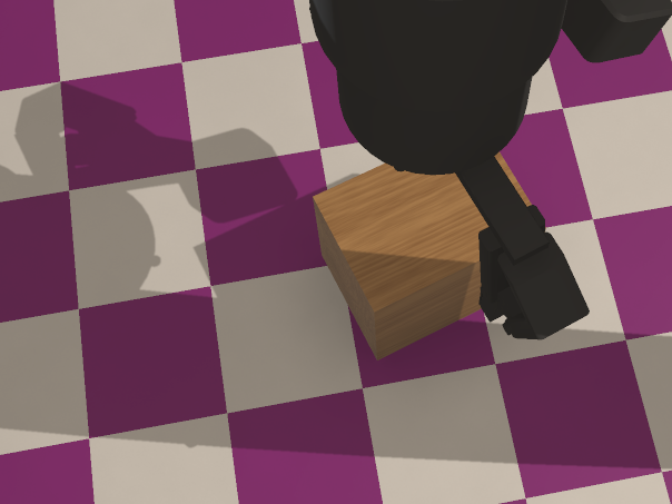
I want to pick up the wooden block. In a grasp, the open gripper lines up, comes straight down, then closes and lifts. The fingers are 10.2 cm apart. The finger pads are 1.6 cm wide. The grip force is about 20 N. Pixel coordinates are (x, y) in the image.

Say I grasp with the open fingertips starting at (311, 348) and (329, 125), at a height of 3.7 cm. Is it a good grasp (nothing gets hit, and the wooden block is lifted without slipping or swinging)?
No
